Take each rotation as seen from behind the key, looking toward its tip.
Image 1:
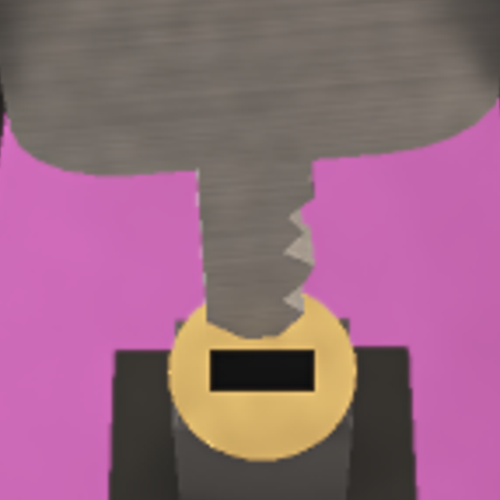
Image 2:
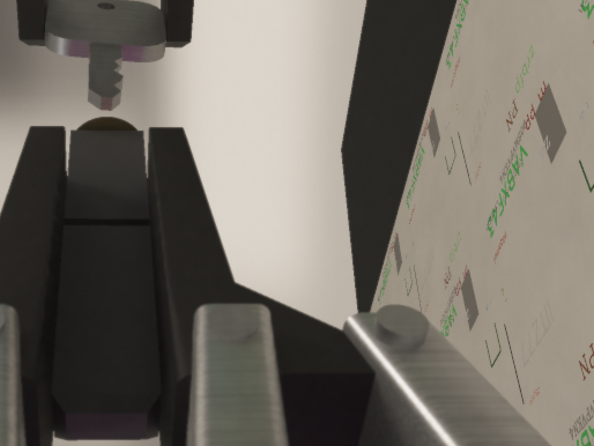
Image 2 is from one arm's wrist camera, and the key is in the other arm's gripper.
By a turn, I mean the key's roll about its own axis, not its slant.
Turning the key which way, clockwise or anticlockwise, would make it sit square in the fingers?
clockwise
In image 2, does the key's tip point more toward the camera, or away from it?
toward
